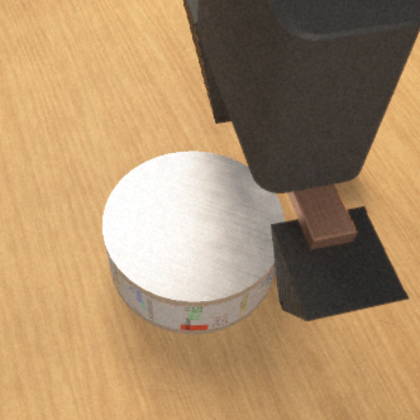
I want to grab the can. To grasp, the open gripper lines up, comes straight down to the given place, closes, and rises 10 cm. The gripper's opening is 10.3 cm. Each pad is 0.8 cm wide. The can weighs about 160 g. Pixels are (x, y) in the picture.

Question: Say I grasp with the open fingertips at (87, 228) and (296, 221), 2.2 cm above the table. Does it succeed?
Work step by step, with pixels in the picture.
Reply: Way in: clear.
The fingers overlap it by 1.3 cm from their tips.
Width at the pads: 8.4 cm
Once gripped, the pads press on it head-on.
Weight: about 160 g
Center of mass: (193, 240), 0.6 cm horizontally from the middle of where it's gripped
The pads can hold that.
Answer: Yes
